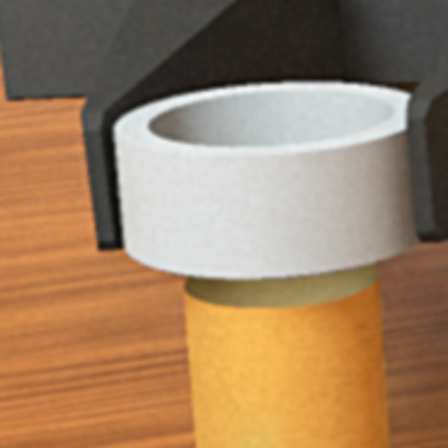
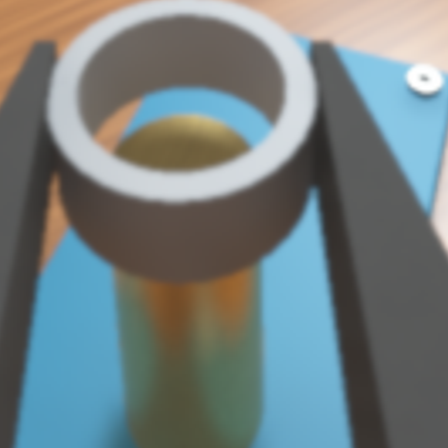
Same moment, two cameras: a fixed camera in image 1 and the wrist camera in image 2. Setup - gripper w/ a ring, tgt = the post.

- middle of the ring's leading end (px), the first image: [279, 235]
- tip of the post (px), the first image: [281, 279]
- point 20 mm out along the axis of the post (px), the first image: [267, 80]
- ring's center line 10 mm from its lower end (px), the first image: [272, 137]
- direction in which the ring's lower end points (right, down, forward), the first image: [0.05, 0.96, 0.28]
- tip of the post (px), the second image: [182, 175]
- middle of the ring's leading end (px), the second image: [185, 164]
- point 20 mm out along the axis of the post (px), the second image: [175, 45]
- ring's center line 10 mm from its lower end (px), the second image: [182, 99]
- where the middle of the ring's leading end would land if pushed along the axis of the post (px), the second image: [186, 189]
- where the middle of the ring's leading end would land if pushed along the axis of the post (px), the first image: [281, 273]
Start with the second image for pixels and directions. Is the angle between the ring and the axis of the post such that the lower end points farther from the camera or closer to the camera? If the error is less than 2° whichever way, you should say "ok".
ok
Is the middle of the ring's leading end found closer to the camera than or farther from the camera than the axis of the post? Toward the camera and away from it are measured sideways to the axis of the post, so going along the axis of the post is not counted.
closer
